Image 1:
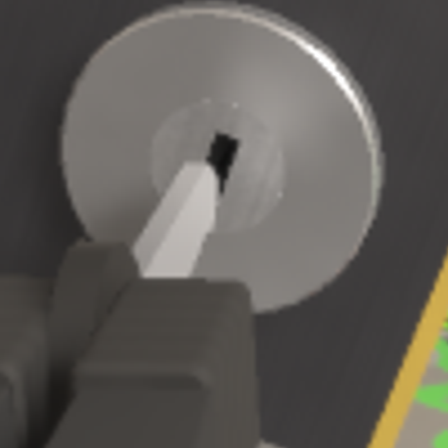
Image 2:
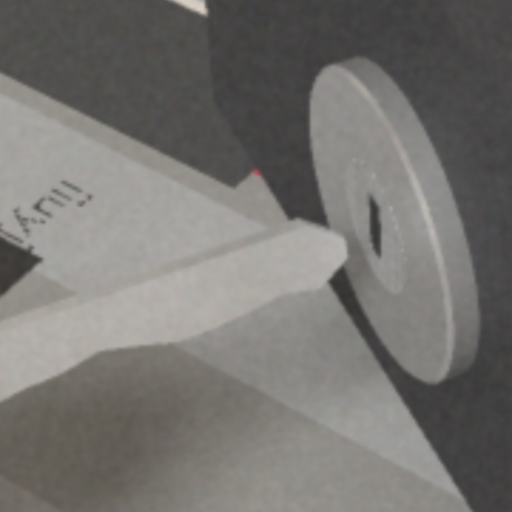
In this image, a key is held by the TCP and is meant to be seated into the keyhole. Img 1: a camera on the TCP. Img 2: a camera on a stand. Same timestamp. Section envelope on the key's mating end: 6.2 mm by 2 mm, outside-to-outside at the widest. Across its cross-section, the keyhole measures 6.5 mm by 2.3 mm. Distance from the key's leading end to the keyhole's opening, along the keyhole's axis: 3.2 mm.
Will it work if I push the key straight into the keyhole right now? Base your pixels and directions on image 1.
No. Swing the key's rear end 4 deg left, pivoting on its leading end. Turn it 22 deg clockwise, as seen from its rear end. Shift the key 0.6 mm up in the image. Then slide it straight in.

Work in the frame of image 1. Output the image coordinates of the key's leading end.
[205, 186]

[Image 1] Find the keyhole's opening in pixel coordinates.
[217, 167]

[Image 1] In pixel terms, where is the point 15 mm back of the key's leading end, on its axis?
[172, 244]

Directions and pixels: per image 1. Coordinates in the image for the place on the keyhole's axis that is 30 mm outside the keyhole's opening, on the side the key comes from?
[125, 294]

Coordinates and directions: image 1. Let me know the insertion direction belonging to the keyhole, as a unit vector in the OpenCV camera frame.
[0.09, -0.42, 0.90]

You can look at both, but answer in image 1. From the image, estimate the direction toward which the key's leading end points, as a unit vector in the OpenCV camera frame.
[0.03, -0.40, 0.92]

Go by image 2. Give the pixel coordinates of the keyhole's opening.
[375, 226]

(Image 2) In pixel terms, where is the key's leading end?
[341, 243]

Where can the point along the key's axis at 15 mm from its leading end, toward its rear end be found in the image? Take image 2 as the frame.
[178, 301]

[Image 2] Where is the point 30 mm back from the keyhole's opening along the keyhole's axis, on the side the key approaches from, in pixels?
[38, 341]

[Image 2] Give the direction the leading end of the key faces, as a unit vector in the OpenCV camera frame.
[0.86, -0.31, 0.40]

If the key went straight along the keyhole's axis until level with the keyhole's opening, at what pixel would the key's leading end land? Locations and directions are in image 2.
[375, 232]

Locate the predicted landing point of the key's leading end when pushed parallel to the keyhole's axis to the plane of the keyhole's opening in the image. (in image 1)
[213, 174]
